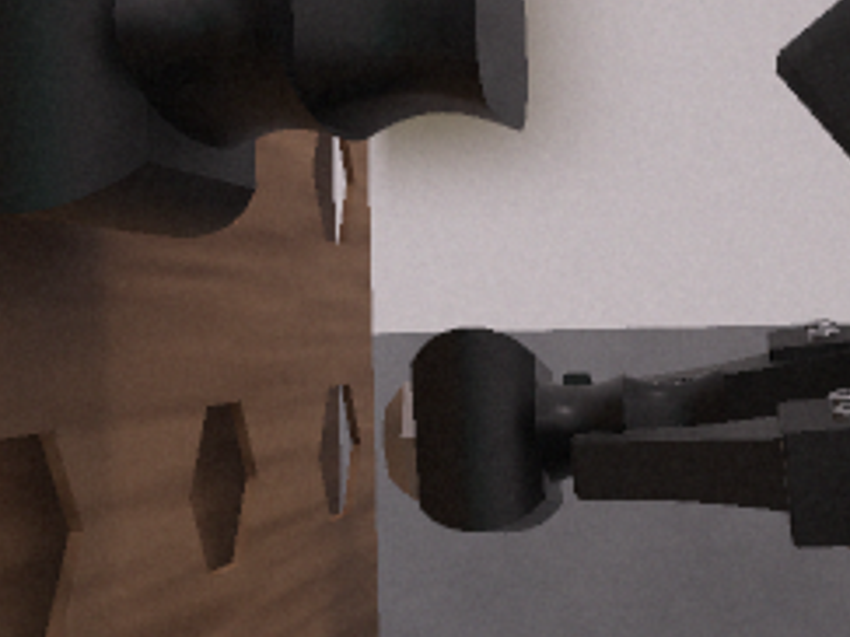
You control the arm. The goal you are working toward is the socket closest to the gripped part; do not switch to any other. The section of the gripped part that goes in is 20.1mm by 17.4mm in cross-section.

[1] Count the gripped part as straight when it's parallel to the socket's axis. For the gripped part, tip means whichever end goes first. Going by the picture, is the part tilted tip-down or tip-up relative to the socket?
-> tip-down

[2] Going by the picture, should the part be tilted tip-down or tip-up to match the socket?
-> tip-up

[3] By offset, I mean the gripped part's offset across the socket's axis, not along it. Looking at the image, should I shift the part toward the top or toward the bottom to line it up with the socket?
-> Shift it toward the bottom of the image.

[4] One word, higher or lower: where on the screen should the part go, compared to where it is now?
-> lower

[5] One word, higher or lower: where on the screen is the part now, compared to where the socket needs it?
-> higher
